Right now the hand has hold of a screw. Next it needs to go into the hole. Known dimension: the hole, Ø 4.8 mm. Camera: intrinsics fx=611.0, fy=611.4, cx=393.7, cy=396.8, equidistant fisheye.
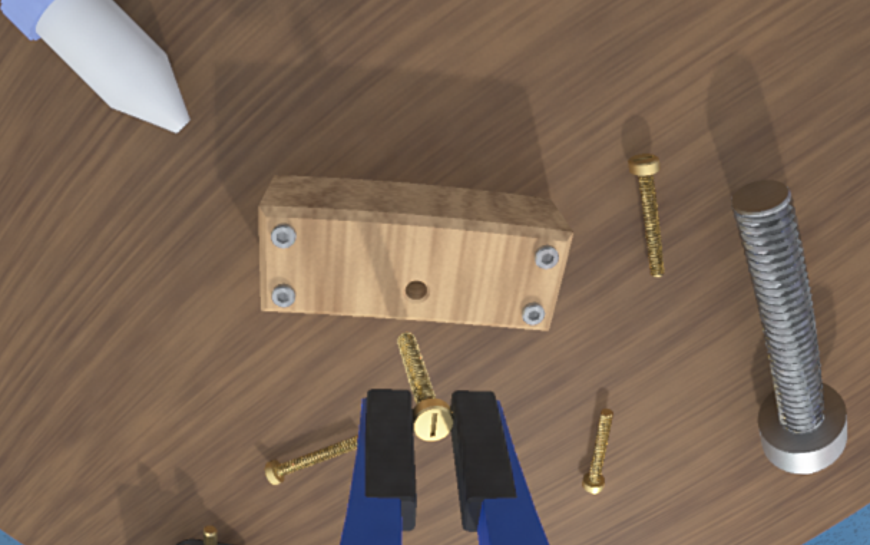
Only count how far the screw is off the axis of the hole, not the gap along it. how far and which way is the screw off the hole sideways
3.0 mm left

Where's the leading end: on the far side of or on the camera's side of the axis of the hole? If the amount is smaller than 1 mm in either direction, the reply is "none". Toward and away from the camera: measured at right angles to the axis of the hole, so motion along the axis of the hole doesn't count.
far side

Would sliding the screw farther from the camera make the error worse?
Yes

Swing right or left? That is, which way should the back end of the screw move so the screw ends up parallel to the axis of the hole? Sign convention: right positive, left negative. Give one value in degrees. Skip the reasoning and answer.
-7

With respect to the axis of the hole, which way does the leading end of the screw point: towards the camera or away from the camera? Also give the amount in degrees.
away, 4 deg

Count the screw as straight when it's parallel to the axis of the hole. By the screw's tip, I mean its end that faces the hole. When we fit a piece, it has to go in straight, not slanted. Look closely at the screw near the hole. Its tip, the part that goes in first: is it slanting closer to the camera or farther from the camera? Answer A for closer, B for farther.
B
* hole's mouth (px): [416, 291]
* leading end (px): [406, 339]
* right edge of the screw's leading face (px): [414, 338]
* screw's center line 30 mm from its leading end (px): [431, 418]
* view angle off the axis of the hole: 29 deg
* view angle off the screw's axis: 29 deg
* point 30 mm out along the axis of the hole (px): [424, 374]
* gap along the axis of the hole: 2.6 mm
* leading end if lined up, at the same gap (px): [416, 297]
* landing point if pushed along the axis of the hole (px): [405, 333]
